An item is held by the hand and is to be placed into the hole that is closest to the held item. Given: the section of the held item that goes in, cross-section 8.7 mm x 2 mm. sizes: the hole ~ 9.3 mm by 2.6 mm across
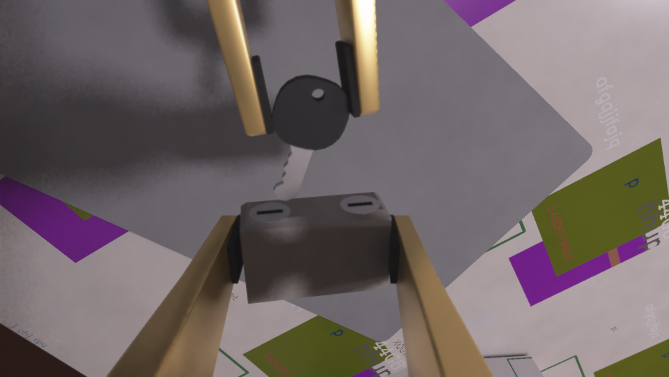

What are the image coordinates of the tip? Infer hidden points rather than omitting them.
(282, 198)
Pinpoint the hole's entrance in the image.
(269, 212)
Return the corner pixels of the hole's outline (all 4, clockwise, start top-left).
(256, 211), (282, 209), (283, 212), (256, 214)
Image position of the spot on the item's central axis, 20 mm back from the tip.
(298, 149)
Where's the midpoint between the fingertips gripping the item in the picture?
(311, 119)
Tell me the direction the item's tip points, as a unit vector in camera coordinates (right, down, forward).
[-0.33, 0.81, 0.48]
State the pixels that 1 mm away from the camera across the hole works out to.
1.3
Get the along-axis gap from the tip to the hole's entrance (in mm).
5.4
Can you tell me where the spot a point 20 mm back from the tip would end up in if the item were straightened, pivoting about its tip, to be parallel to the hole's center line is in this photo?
(278, 144)
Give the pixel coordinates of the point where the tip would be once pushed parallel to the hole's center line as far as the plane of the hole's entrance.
(283, 212)
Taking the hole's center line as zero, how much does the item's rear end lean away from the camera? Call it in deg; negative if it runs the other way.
-8
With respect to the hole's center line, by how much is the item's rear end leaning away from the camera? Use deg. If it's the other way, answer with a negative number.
-8
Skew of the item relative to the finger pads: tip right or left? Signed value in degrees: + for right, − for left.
-26
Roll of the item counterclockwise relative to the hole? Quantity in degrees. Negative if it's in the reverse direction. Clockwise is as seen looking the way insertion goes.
0
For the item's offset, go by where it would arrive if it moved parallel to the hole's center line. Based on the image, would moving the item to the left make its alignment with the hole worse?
No
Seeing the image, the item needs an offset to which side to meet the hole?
The left
